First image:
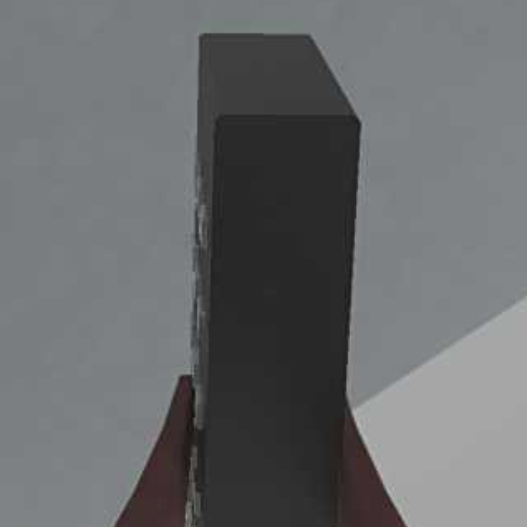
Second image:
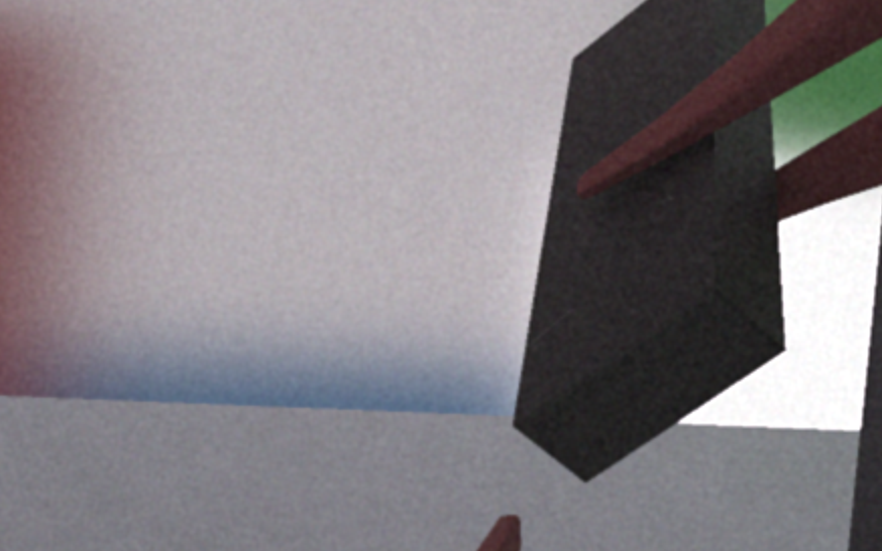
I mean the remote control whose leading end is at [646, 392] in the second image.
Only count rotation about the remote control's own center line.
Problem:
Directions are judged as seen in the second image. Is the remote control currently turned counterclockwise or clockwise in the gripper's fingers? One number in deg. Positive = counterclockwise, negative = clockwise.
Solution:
5
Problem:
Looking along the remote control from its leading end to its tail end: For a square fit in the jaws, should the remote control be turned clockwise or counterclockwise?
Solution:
Clockwise
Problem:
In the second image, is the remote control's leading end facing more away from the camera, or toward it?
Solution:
Toward
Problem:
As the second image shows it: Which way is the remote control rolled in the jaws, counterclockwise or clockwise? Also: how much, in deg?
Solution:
Counterclockwise, 5 degrees
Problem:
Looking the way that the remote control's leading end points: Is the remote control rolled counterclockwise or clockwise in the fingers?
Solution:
Clockwise
